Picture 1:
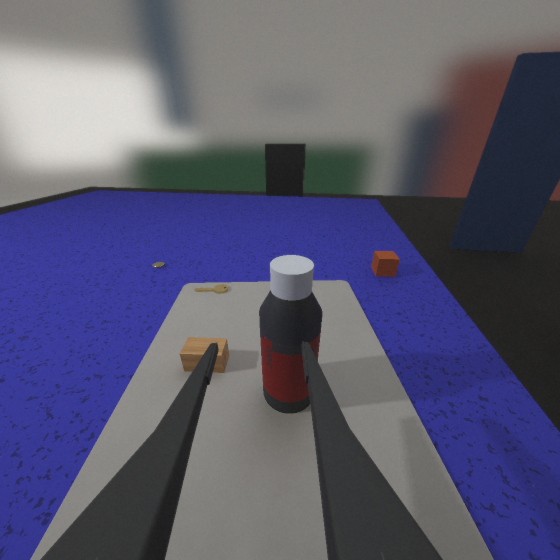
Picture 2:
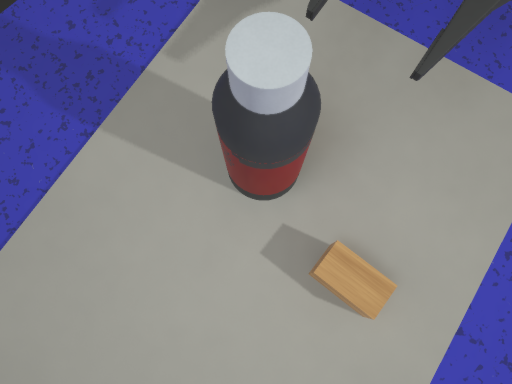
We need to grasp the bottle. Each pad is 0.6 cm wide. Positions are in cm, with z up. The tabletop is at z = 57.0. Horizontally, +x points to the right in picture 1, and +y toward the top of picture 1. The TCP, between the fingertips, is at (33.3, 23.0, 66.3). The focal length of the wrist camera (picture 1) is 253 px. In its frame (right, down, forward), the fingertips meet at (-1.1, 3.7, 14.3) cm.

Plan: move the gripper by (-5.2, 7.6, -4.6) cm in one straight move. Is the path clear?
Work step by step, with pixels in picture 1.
Path of the gripper's tip: (259, 345) to (211, 322)
Height above the table: 9.3 cm to 4.7 cm
After 2.5 cm, a finger hits the bottle at (284, 334).
Answer: No
